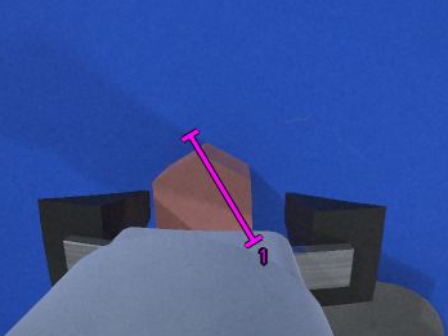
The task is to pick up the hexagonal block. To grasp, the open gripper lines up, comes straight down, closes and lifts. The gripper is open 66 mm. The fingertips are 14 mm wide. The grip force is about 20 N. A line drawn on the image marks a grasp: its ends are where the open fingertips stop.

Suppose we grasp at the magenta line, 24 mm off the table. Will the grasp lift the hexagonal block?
Yes
